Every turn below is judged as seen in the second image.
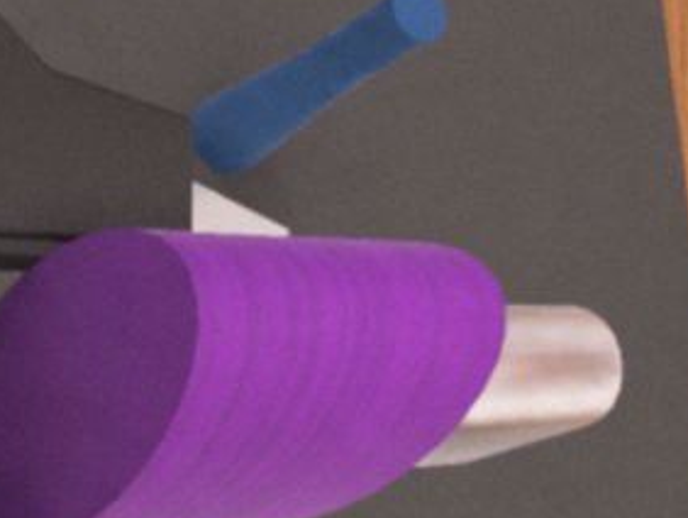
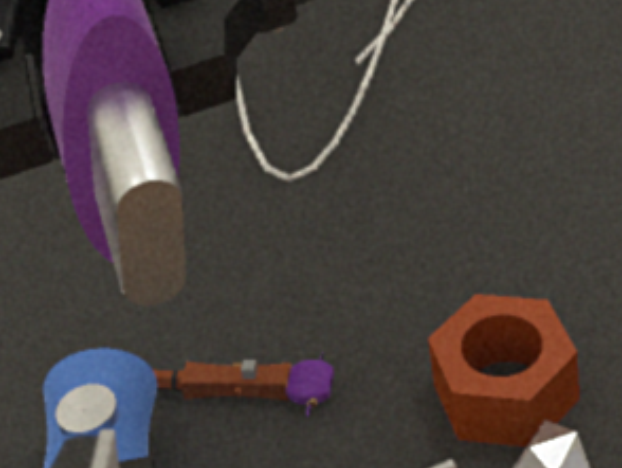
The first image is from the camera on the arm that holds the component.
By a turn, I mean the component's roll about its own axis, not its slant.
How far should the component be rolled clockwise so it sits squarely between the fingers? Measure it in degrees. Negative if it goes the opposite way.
-12
